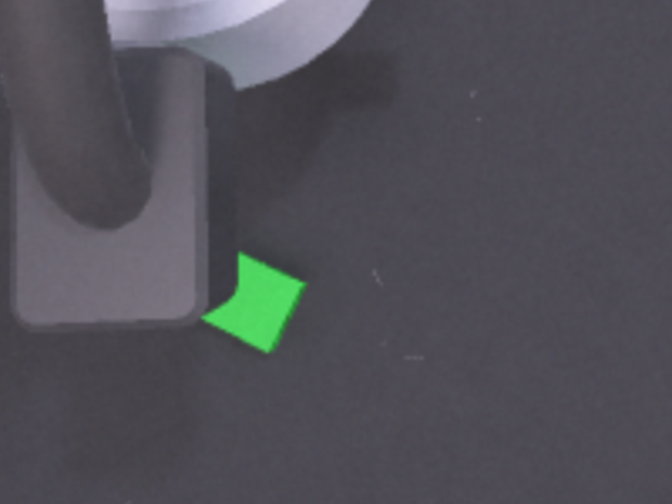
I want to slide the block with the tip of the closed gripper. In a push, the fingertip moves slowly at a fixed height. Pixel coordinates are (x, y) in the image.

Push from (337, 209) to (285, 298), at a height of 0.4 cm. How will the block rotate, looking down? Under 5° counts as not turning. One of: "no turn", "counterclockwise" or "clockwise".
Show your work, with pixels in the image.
In the image, it goes mostly down.
The center of mass is at (254, 300).
The push's line passes right of the center of mass.
Pushing down, right of the center of mass, turns it clockwise.
Answer: clockwise
